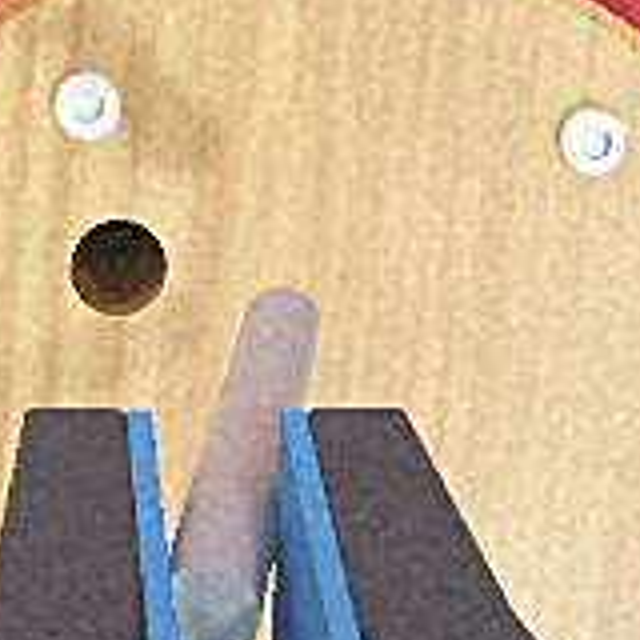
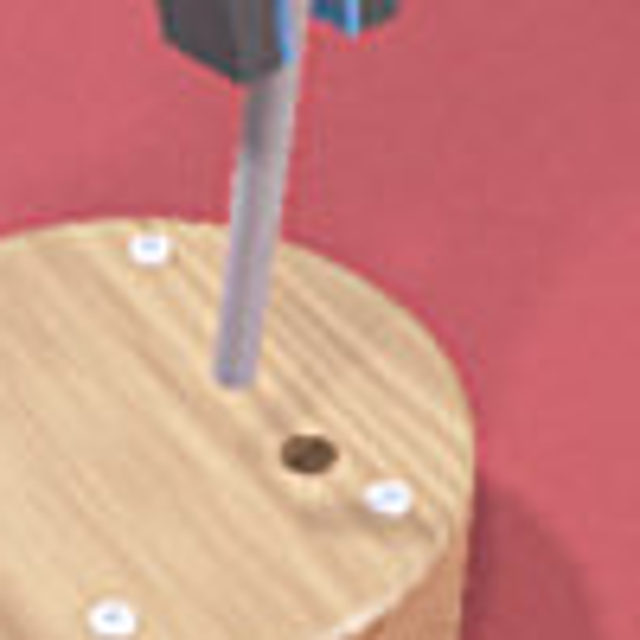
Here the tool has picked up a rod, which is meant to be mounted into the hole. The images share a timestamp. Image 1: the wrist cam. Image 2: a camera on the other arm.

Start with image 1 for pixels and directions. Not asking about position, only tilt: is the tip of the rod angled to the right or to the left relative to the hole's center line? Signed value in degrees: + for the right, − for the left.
9
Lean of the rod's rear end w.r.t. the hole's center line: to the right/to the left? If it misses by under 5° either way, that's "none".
left
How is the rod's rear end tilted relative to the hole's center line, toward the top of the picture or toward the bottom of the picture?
down
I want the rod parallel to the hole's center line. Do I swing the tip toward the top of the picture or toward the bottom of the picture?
down
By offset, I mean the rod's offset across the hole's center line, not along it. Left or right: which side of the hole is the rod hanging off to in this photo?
right
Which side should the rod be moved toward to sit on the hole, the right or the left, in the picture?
left
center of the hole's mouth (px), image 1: (118, 268)
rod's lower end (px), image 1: (281, 324)
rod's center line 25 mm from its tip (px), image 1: (255, 427)
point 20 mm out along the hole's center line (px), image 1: (130, 323)
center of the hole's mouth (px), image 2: (308, 454)
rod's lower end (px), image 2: (233, 376)
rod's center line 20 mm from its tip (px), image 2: (255, 214)
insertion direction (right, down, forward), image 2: [0.04, 0.70, 0.71]
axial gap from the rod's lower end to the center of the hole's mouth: 16 mm
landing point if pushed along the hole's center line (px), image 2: (231, 486)
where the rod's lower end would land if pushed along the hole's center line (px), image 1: (260, 279)
